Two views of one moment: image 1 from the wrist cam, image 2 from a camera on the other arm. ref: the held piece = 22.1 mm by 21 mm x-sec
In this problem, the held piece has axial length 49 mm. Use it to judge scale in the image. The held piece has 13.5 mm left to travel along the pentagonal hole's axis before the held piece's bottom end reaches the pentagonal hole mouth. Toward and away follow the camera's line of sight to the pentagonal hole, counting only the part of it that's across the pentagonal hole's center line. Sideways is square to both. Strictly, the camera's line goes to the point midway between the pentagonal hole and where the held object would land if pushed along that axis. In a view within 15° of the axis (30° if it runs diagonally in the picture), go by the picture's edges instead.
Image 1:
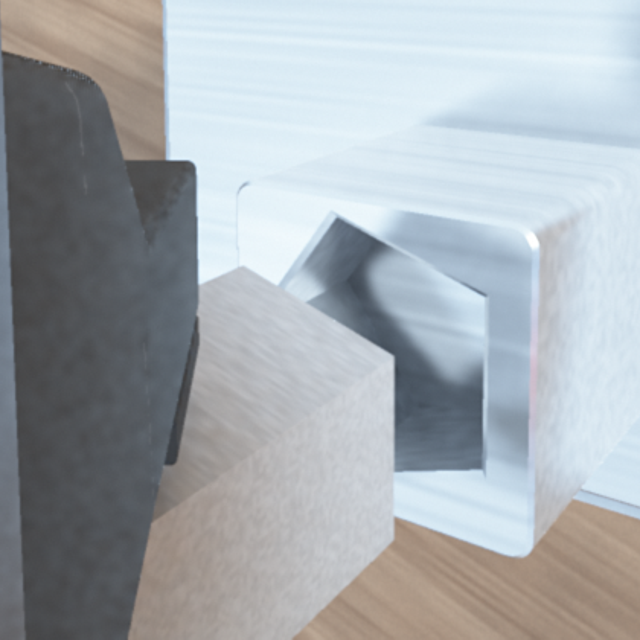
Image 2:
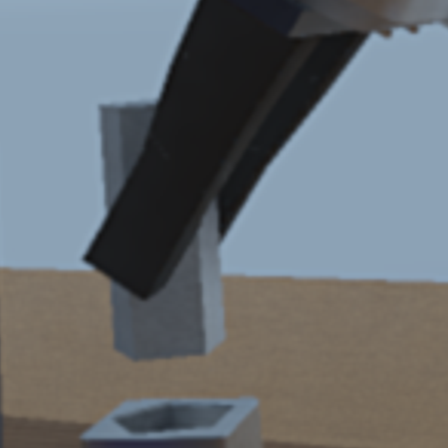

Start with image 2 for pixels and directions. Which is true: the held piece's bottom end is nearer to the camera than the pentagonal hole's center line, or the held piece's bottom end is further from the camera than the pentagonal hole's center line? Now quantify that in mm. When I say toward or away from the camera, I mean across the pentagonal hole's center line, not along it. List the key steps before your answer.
Image 2: tip at (170, 347), pentagonal hole at (172, 416)
Image 1: tip at (283, 415), pentagonal hole at (371, 359)
Let g be the gap along the axis, d the offset away from image 2's camera, and s the offset to the right in image 2
s ≈ 0.3 mm
In image 2 it looks 13.1 mm out along the axis: 0.97 g + 0.25 d = 13.1
In image 1 it looks -0.1 mm across the axis (down is positive): -0.93 d + 0.37 s = -0.1
Solving: g = 13.4 mm, d = 0.2 mm
=> 0.2 mm further
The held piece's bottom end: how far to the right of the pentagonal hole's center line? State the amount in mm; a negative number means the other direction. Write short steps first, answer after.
Tip at (170, 347), pentagonal hole at (172, 416)
Gap along the axis ≈ 13.5 mm
Pushed straight in, it lands at (174, 416)
Its miss has a component of 1.4 px to the right
Scale that way ≈ 5.12 px/mm
Offset = 1.4 / 5.12 = 0.3 mm
=> 0.3
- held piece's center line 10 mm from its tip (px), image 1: (200, 470)
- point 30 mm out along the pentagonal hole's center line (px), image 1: (133, 517)
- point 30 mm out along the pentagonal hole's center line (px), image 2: (163, 264)
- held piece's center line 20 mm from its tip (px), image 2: (163, 246)
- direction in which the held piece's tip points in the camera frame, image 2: [0.06, 1.00, -0.01]
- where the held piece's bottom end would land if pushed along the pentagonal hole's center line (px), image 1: (373, 355)
